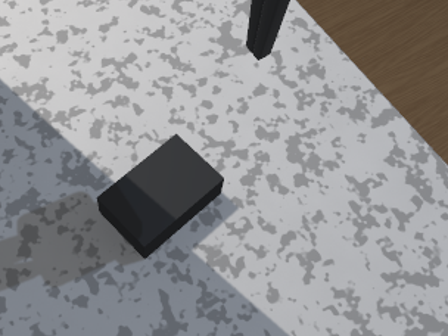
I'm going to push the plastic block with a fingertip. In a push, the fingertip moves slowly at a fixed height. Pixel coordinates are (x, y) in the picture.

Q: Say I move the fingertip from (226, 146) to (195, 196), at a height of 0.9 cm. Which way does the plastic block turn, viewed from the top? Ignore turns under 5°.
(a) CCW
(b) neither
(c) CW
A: c

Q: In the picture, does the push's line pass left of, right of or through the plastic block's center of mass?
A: Right of it

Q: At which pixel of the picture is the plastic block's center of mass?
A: (160, 195)

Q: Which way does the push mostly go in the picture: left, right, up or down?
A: down
